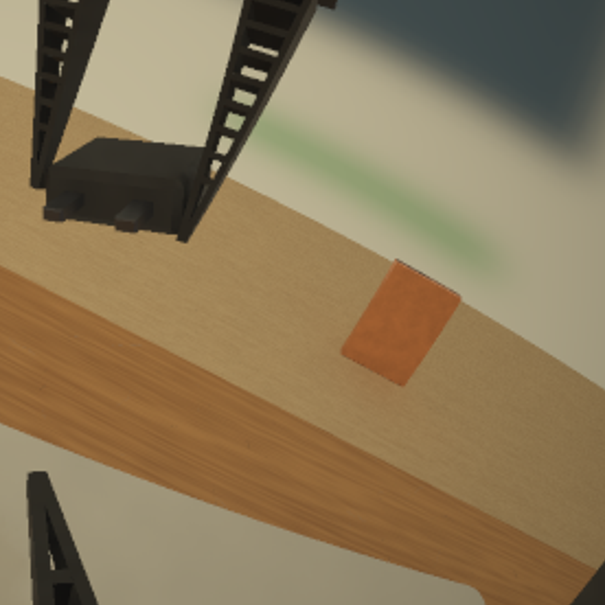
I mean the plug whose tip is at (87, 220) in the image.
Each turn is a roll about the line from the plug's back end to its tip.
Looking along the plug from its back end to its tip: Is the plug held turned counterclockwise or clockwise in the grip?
clockwise
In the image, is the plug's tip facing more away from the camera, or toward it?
toward
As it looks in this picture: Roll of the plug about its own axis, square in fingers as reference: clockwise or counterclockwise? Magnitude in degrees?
counterclockwise, 13°
